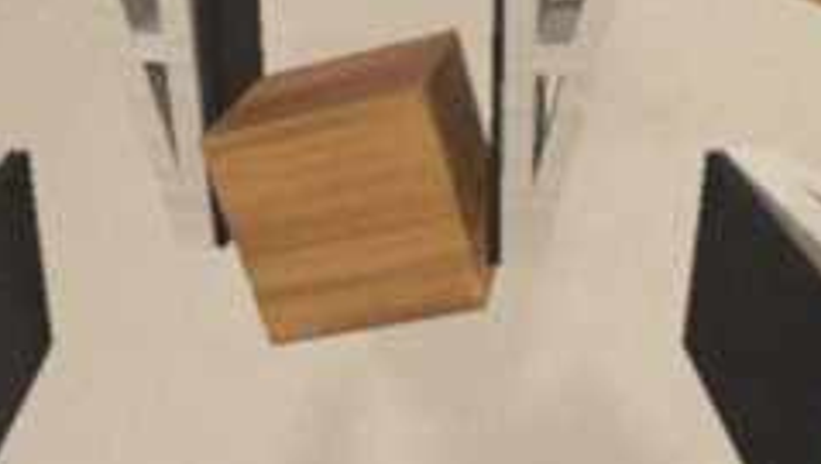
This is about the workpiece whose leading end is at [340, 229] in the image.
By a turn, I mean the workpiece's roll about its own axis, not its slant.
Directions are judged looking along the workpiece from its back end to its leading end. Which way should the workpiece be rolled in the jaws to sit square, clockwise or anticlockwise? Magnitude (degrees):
Anticlockwise, 15.3°
